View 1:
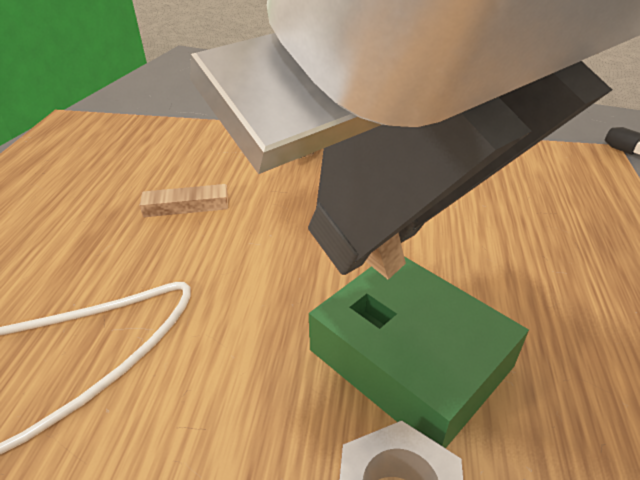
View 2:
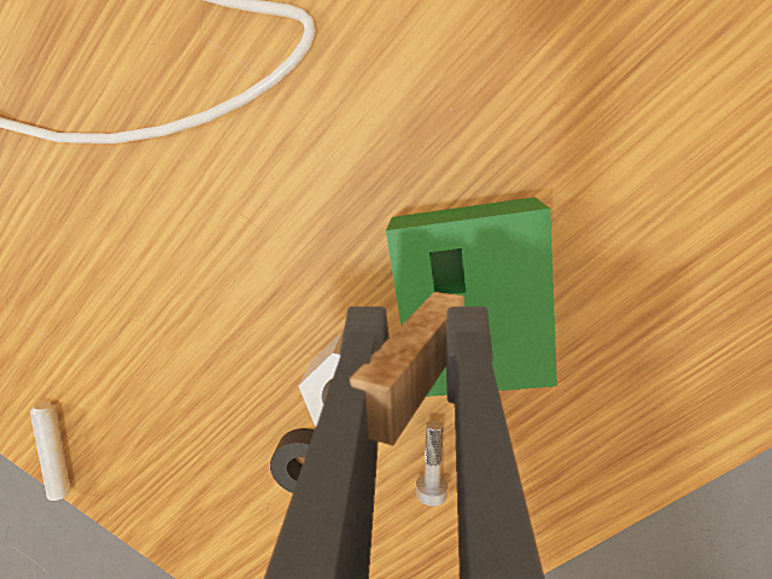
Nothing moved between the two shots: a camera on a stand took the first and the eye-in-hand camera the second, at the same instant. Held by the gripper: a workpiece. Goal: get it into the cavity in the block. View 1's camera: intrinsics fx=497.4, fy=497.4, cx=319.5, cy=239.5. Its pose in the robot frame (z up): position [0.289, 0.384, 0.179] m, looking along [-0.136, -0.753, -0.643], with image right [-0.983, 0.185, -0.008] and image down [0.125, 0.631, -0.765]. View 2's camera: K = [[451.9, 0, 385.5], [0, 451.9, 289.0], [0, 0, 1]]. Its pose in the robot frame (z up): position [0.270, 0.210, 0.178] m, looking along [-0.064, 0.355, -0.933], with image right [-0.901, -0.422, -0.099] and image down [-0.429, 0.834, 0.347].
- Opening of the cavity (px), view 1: [373, 310]
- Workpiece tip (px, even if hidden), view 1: [383, 261]
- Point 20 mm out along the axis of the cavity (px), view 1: [376, 275]
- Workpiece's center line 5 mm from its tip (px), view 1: [381, 254]
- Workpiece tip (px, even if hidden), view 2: [449, 315]
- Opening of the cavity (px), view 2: [447, 272]
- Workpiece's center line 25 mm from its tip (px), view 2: [417, 355]
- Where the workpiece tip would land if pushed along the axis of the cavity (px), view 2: [446, 281]
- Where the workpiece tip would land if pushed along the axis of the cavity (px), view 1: [378, 316]
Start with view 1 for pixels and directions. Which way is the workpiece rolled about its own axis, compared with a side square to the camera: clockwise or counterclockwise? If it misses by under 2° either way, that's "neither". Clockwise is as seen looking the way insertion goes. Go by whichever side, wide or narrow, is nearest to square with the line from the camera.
Counterclockwise
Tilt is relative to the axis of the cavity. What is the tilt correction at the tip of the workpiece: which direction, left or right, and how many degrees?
Left, 13°
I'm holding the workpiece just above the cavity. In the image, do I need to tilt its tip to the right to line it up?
No
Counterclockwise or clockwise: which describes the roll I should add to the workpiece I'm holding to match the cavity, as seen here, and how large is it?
Counterclockwise, 7°.
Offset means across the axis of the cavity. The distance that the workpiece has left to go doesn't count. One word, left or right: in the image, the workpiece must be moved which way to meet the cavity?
left
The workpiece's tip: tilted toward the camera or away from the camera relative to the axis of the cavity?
Away
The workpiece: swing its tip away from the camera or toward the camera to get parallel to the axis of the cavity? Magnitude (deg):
Toward, 16°
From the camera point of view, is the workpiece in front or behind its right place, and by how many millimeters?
In front, 2.7 mm
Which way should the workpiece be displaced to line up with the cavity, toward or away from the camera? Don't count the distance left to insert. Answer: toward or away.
away
